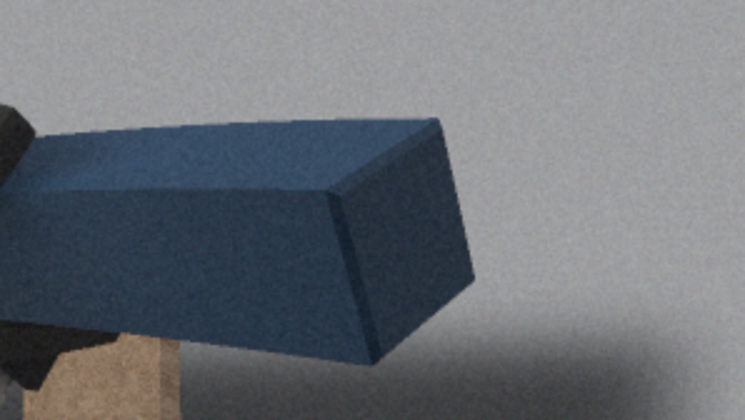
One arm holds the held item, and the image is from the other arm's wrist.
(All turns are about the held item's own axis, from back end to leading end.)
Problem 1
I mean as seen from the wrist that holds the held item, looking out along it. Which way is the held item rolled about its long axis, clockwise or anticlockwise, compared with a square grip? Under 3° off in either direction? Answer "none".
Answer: anticlockwise

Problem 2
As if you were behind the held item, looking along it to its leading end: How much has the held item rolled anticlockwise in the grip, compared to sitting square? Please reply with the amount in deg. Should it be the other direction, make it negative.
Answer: 25

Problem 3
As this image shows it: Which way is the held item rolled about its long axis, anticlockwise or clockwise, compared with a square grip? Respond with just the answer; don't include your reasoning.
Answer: clockwise
